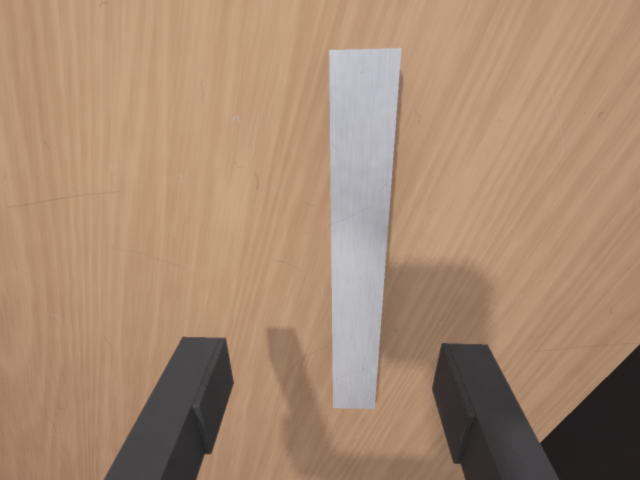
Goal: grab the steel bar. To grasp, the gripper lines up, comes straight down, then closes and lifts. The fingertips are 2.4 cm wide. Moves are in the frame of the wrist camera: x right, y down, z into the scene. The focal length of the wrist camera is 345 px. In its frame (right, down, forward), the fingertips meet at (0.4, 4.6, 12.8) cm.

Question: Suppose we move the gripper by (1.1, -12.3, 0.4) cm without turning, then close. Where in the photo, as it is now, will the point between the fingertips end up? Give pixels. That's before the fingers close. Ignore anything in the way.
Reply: (360, 38)

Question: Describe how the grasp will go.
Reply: It swings in the fingers, since they grip too far from its center of mass.

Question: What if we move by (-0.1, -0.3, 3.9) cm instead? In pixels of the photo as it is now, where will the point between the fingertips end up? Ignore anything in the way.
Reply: (326, 327)

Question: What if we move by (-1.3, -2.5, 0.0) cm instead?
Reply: (297, 295)

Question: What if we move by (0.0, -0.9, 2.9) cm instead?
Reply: (329, 320)

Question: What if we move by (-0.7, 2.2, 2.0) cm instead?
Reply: (314, 399)

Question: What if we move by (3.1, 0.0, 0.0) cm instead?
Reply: (415, 363)

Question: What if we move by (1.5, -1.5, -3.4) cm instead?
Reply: (391, 353)
